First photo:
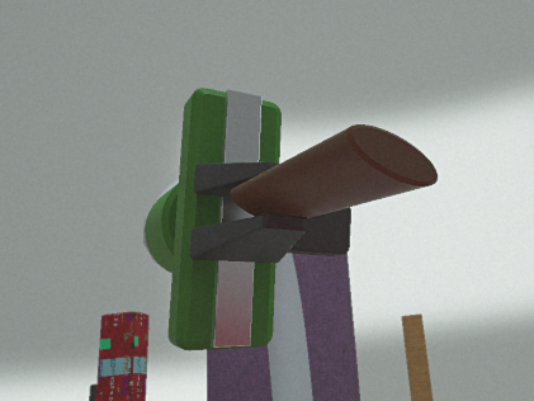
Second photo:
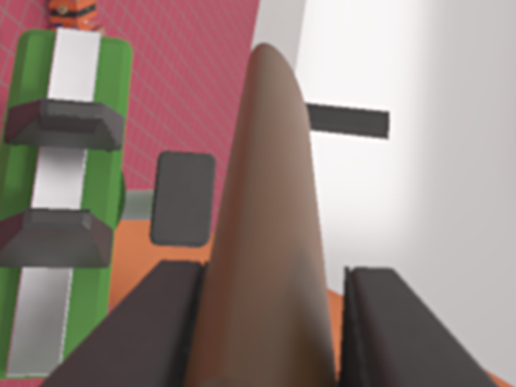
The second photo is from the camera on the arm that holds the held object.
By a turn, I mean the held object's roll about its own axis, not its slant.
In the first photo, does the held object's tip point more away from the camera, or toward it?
Toward

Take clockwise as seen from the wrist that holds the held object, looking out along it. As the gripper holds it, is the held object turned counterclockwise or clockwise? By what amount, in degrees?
Counterclockwise, 16 degrees

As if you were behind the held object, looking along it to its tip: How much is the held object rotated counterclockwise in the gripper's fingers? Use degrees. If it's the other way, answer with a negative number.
16
